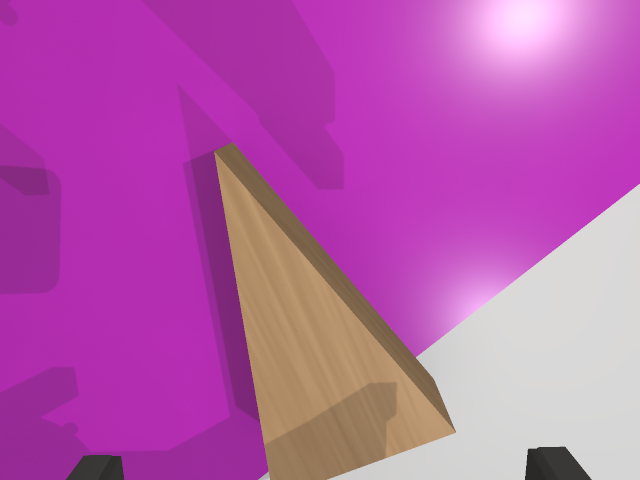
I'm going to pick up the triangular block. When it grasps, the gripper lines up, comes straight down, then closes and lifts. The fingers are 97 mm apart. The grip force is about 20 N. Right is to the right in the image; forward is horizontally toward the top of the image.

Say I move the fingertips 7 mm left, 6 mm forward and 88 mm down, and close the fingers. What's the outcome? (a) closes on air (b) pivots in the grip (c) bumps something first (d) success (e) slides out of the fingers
d

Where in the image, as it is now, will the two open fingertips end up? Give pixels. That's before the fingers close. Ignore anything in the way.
(185, 313) and (426, 308)

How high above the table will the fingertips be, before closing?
19 mm
